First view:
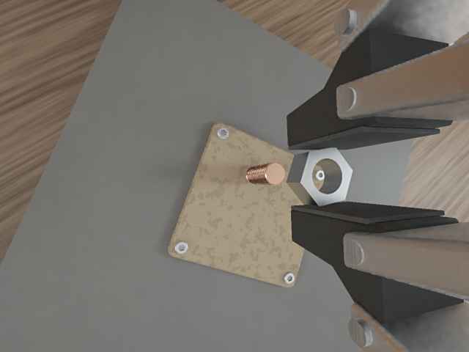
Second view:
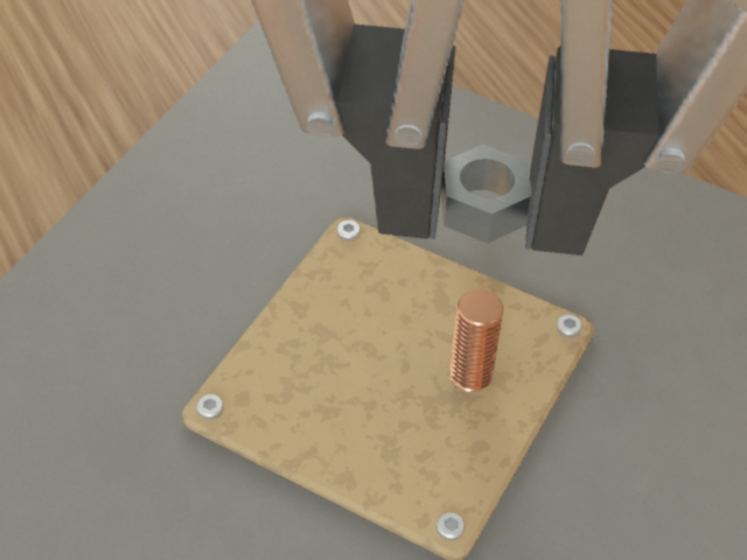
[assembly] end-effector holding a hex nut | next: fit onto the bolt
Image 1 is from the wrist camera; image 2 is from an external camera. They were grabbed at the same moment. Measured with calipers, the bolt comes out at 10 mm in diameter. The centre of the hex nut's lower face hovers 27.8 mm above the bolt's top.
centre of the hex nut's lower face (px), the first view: [310, 176]
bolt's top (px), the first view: [275, 173]
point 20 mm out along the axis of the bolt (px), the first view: [301, 171]
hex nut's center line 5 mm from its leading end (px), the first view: [320, 176]
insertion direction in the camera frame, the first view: [-0.31, 0.03, 0.95]
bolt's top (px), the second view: [480, 306]
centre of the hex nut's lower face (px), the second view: [483, 209]
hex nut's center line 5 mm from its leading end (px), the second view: [485, 191]
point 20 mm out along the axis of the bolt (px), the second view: [489, 242]
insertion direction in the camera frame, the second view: [-0.03, 0.65, 0.76]
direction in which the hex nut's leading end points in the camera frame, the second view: [-0.03, 0.65, 0.76]
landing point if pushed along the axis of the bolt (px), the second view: [470, 300]
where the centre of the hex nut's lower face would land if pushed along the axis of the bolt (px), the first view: [272, 178]
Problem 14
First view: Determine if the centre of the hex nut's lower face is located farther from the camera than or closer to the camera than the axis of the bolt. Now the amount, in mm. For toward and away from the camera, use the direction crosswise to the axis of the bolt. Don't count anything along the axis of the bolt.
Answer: closer, 1.5 mm
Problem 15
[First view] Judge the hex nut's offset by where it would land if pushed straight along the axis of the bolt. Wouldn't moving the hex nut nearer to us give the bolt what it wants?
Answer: No
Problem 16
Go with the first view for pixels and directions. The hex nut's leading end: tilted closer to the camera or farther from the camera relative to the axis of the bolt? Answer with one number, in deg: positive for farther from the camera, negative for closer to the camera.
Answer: 0.0
